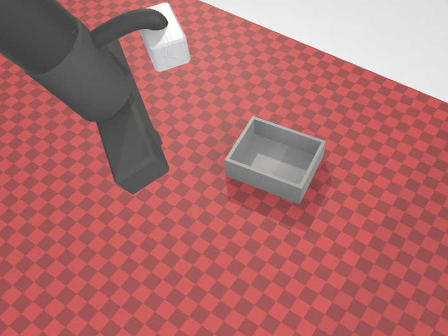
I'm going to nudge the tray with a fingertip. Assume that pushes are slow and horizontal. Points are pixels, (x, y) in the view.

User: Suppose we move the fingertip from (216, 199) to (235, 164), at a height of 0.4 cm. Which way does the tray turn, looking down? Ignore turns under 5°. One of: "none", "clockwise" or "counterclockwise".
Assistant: clockwise
